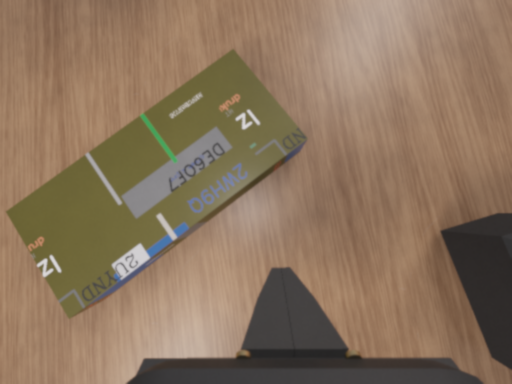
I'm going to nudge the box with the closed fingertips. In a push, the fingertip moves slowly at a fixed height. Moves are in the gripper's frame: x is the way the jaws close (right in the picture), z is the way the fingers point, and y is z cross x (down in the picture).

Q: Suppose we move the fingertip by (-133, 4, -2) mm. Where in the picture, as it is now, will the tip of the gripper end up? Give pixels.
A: (57, 281)

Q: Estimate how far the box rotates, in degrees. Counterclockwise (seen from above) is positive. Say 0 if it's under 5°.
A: -13

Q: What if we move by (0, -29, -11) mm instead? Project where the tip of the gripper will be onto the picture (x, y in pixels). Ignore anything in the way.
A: (283, 240)

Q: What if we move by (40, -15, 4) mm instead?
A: (350, 243)
